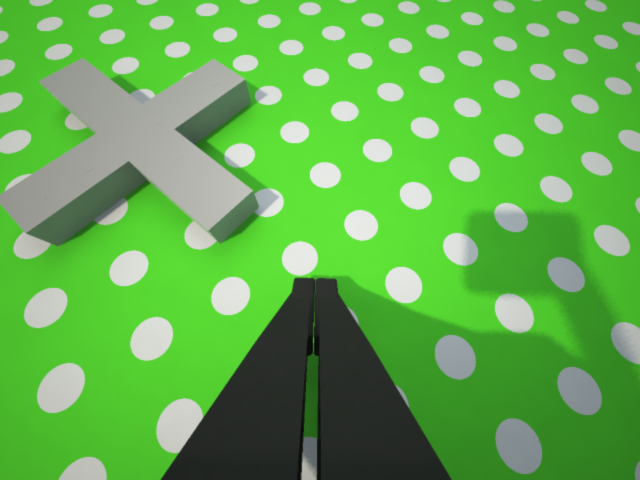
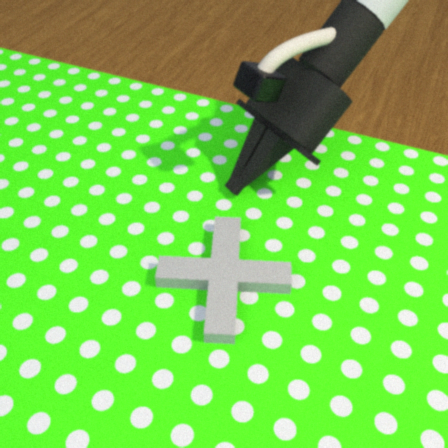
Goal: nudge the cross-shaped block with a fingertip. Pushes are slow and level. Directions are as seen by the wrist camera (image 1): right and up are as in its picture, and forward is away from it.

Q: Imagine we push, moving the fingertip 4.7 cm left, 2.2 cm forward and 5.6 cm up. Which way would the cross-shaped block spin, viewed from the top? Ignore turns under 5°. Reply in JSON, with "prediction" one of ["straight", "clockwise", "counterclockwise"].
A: {"prediction": "counterclockwise"}
